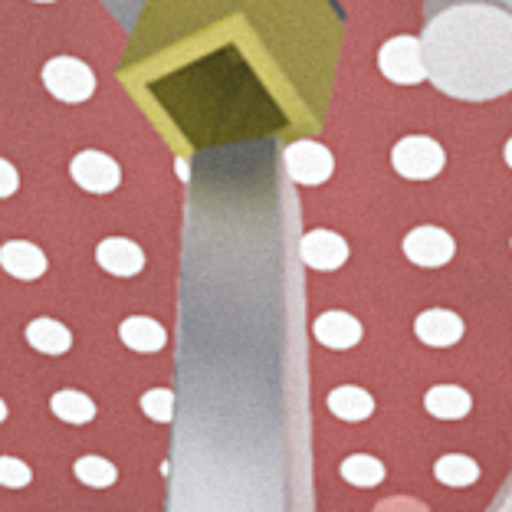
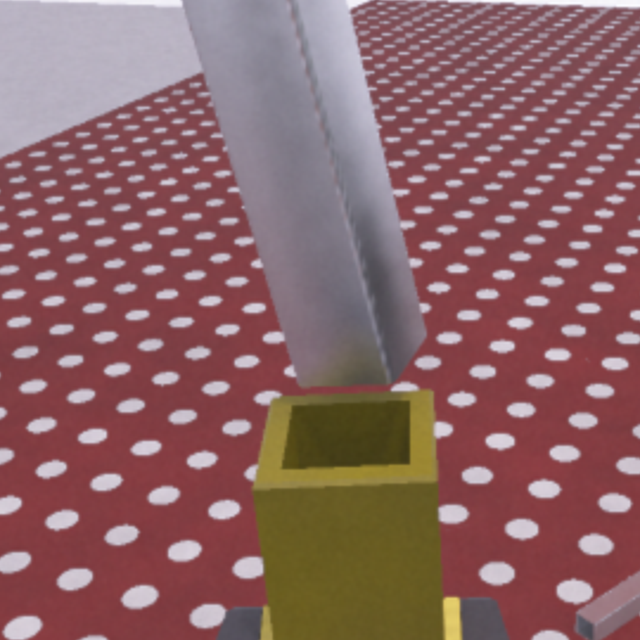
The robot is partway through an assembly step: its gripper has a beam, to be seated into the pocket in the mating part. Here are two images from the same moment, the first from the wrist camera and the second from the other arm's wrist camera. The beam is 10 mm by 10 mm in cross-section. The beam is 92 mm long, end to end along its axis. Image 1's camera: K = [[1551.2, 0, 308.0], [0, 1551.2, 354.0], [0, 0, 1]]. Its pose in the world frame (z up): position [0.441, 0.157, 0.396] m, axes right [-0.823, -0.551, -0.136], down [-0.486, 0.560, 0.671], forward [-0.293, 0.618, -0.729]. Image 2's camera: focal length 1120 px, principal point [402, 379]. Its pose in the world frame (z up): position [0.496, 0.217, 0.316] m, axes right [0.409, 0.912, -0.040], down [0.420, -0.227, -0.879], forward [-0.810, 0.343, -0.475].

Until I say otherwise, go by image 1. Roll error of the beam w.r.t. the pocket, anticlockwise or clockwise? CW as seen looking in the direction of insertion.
clockwise
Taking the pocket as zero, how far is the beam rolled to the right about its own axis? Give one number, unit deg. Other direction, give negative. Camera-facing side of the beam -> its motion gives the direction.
19.8
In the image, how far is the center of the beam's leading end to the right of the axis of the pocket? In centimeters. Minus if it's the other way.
0.49
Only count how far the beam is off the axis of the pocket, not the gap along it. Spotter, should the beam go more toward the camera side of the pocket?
Yes
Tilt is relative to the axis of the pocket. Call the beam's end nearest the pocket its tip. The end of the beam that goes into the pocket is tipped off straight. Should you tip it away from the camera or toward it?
toward
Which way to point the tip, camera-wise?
Toward the camera.
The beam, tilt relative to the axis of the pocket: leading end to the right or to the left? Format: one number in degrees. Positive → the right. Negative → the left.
-7.4
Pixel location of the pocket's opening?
[218, 104]
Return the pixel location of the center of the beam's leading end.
[244, 184]
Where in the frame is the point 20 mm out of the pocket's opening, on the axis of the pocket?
[181, 222]
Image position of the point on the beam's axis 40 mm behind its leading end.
[242, 436]
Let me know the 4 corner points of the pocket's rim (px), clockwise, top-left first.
[143, 84], [232, 39], [292, 124], [204, 164]
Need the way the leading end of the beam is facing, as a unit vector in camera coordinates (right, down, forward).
[-0.03, -0.61, 0.79]
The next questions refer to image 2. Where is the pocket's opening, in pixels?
[348, 433]
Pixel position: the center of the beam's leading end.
[363, 359]
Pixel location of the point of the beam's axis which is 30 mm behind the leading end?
[277, 42]
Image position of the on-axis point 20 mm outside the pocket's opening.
[330, 223]
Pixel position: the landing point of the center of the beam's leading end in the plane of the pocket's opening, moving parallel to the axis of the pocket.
[366, 389]
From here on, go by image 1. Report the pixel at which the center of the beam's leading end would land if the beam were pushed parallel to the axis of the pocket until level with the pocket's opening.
[249, 166]
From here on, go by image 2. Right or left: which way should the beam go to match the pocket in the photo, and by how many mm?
Left, 2.0 mm
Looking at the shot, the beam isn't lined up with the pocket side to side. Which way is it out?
Right
